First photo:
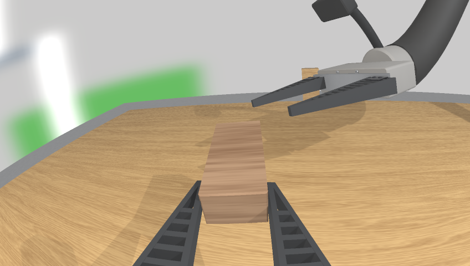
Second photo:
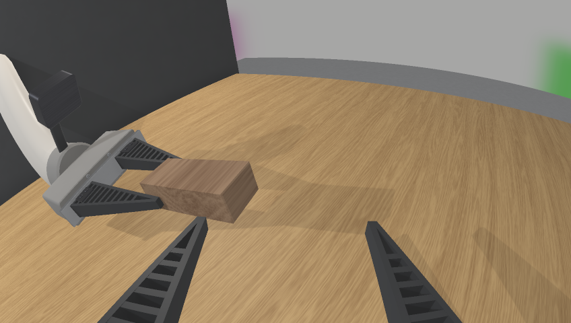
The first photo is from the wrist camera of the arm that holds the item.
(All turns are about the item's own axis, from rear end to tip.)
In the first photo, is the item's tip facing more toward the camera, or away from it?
Away
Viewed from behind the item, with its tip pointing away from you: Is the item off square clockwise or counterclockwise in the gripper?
Counterclockwise
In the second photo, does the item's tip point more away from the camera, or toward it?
Toward
